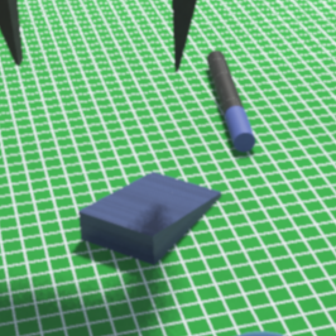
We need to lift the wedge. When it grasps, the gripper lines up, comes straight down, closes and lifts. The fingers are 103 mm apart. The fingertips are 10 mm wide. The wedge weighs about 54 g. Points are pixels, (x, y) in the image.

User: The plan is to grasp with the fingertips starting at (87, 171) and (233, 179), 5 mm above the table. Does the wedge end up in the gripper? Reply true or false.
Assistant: false
